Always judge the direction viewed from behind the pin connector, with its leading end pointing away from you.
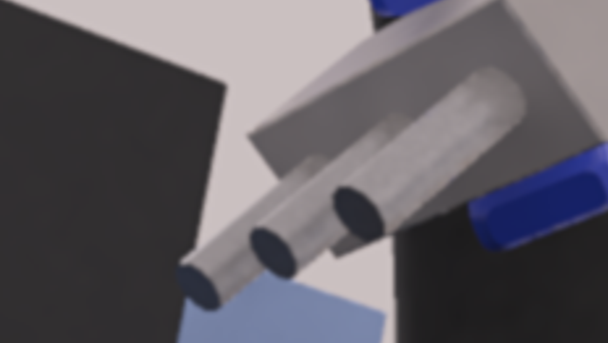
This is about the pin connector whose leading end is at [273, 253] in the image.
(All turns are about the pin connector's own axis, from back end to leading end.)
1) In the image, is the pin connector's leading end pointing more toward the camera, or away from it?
Toward
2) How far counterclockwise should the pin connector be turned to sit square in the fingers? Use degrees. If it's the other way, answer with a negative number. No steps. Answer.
16
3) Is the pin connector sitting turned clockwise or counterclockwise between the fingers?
Clockwise
